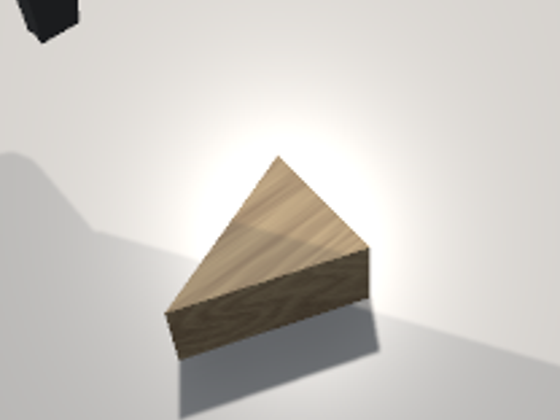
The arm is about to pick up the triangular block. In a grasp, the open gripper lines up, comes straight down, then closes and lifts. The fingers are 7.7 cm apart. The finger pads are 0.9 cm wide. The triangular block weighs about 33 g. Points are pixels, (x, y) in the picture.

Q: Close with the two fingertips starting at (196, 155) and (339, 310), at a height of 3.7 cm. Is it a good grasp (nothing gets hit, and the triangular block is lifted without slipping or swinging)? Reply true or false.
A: false
